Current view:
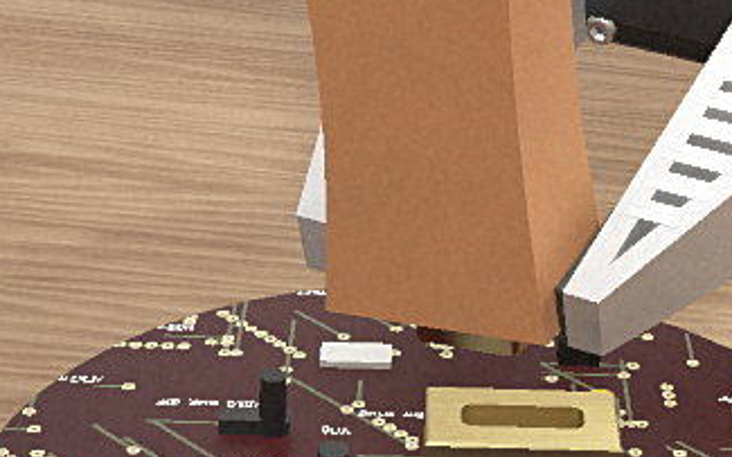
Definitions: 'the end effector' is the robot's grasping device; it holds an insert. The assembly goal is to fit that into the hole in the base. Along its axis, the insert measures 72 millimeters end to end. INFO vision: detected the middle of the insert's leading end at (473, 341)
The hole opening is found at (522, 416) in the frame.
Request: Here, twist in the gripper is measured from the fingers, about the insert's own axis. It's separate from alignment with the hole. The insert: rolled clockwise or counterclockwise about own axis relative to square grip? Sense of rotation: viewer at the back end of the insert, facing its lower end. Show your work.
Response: Across its lower end, its midline runs from (424, 333) to (523, 349)
Square in the fingers, that would run from (426, 332) to (521, 351)
So it's rolled about 3° counterclockwise
So: Counterclockwise
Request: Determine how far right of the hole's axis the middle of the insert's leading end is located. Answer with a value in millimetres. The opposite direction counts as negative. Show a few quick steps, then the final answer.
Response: Lower end at (473, 341), hole at (522, 416)
Gap along the axis ≈ 10.7 mm
Pushed straight in, it lands at (469, 414)
Its miss has a component of 53.4 px left
Scale that way ≈ 7.77 px/mm
Offset = 53.4 / 7.77 = 6.9 mm
So: -6.9
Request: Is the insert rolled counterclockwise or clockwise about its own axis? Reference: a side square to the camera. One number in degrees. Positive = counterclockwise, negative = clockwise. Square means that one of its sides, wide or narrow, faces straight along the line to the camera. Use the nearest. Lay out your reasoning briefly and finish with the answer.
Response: Across its lower end, its midline runs from (424, 333) to (523, 349)
Square to the camera, that would run from (418, 347) to (528, 336)
So it's rolled about 29° clockwise
So: -29
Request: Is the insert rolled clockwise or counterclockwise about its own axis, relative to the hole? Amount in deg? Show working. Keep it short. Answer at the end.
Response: Across its lower end, its midline runs from (424, 333) to (523, 349)
Matched to the hole, that would run from (418, 346) to (528, 337)
So it's rolled about 27° clockwise
So: Clockwise, 27°
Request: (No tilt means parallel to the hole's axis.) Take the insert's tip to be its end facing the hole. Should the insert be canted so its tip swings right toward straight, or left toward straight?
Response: Left
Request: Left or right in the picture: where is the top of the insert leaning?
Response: Left
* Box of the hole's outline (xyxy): [461, 403, 585, 429]
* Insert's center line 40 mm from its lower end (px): (445, 45)
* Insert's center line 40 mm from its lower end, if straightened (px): (489, 44)
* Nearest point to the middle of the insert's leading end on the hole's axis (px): (527, 343)
